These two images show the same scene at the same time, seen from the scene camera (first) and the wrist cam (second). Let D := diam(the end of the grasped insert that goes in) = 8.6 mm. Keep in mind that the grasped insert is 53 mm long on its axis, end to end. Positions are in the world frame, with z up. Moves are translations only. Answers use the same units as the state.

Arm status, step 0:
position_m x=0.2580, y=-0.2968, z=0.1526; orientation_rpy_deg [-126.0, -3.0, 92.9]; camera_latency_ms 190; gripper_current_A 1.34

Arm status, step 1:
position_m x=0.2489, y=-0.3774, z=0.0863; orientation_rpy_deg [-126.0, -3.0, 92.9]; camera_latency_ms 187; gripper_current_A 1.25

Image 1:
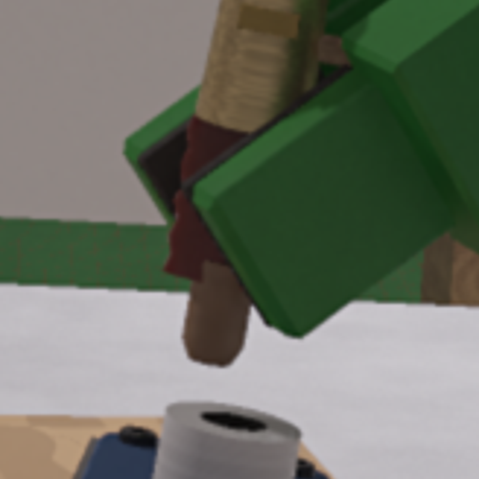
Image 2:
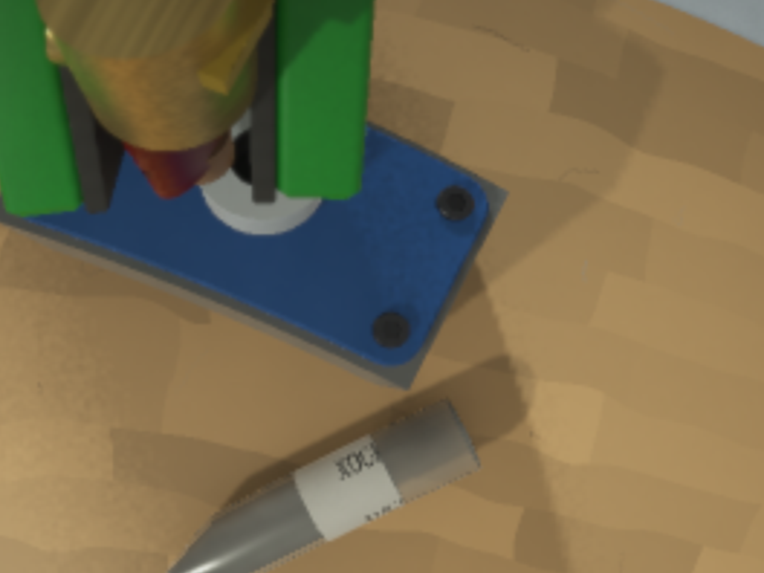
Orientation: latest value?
[-126.0, -3.0, 92.9]

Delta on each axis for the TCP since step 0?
x=-0.0091, y=-0.0806, z=-0.0663
